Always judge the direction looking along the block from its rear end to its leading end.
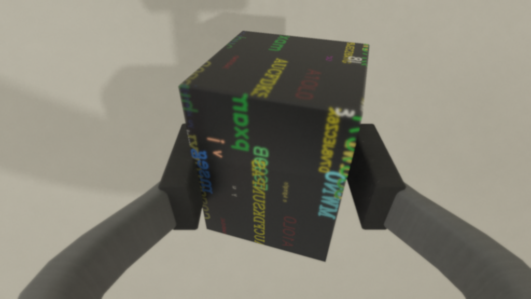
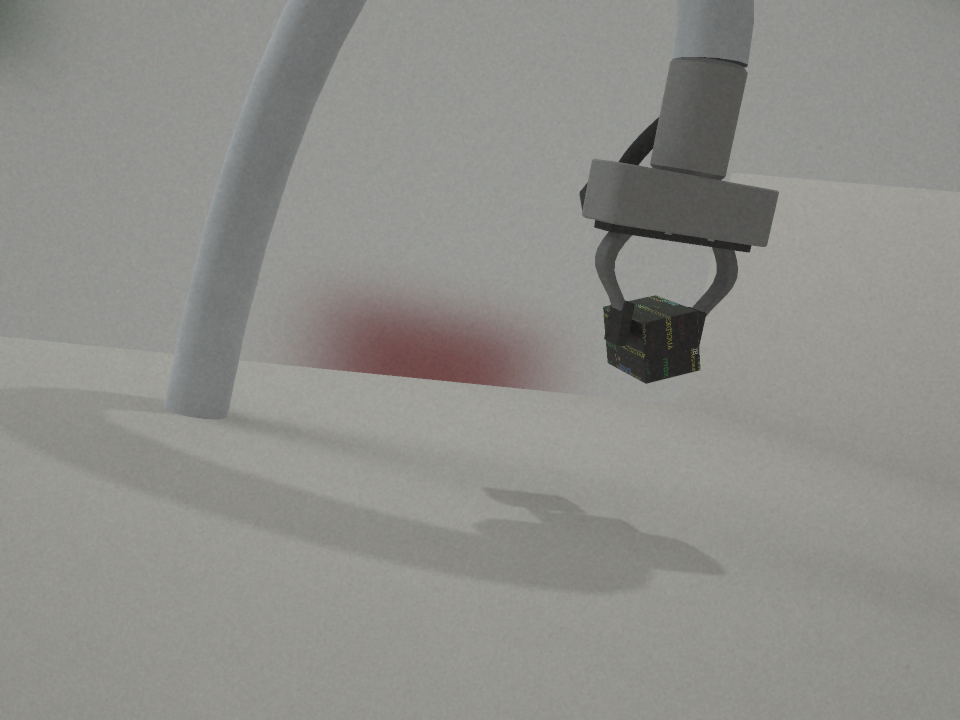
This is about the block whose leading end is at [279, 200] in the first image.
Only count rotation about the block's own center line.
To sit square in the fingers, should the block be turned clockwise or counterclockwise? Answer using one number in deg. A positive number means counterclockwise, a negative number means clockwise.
18

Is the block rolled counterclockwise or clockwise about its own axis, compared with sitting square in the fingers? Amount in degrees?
clockwise, 18°
